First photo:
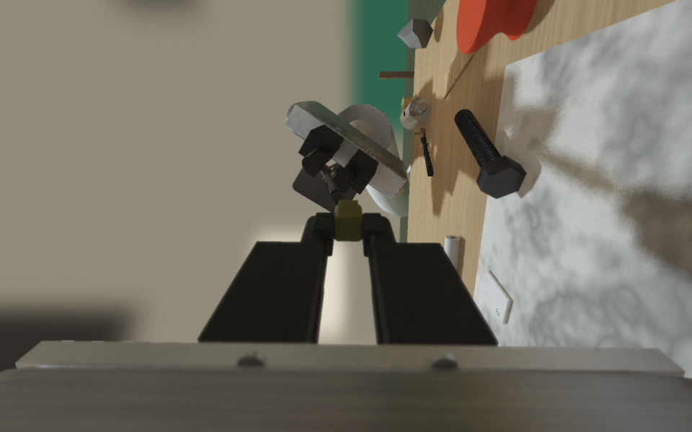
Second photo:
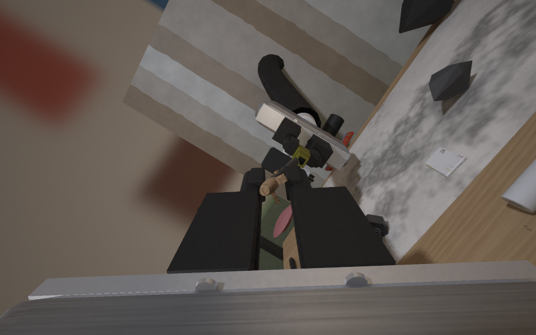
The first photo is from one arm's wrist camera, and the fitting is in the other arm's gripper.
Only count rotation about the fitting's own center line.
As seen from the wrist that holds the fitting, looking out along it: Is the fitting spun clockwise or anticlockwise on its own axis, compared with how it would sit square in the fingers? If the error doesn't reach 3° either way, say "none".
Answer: Anticlockwise
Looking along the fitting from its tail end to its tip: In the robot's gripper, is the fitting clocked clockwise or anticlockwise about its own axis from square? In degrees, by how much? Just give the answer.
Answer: Anticlockwise, 30°
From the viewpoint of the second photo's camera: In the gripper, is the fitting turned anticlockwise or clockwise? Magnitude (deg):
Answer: Anticlockwise, 30°
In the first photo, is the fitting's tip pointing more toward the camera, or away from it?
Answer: Toward
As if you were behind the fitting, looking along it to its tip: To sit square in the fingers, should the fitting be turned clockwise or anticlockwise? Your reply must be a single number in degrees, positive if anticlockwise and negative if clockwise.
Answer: -30
